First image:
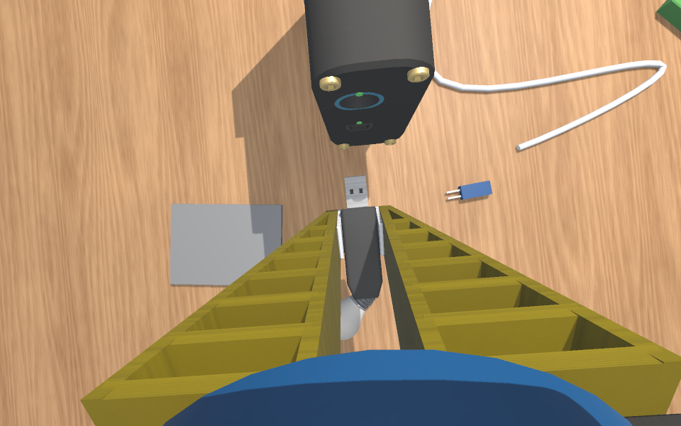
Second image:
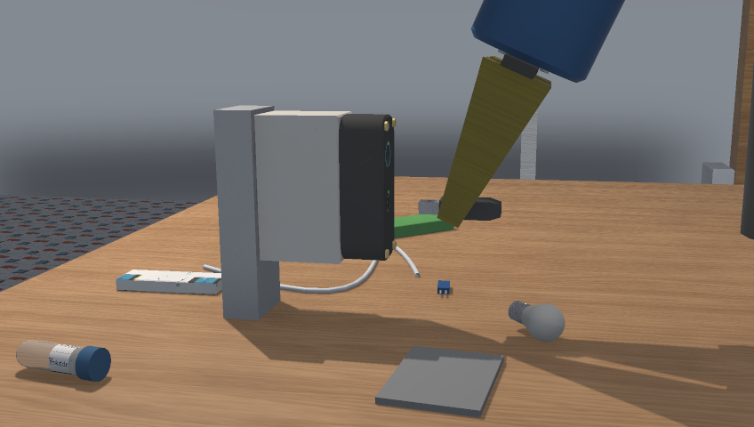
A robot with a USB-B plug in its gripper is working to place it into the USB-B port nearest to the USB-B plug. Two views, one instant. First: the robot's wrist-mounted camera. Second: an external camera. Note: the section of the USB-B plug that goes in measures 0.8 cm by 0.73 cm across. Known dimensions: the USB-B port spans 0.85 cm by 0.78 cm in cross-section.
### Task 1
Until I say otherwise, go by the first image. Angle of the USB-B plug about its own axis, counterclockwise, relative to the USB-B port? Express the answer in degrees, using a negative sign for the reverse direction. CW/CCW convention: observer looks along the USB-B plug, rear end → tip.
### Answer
0
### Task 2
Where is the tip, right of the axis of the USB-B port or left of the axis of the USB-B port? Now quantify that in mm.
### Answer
Left, 3.3 mm
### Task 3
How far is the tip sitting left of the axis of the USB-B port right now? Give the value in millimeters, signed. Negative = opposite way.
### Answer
3.3
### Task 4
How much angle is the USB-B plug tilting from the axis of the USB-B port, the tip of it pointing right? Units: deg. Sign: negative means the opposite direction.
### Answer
-1
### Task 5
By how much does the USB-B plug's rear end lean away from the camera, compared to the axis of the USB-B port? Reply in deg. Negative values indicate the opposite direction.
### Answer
0
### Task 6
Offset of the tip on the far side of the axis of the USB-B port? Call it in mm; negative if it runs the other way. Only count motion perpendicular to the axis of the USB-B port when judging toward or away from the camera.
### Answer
0.8
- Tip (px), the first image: (354, 177)
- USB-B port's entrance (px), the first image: (359, 127)
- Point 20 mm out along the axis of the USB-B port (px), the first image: (363, 179)
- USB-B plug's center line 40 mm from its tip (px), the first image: (364, 280)
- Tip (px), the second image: (419, 206)
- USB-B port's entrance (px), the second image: (388, 203)
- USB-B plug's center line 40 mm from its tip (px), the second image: (489, 209)
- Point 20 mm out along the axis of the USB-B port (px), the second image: (422, 204)
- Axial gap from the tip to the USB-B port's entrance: 18.9 mm
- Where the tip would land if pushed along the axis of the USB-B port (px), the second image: (387, 205)
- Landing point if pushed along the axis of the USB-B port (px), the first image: (350, 128)
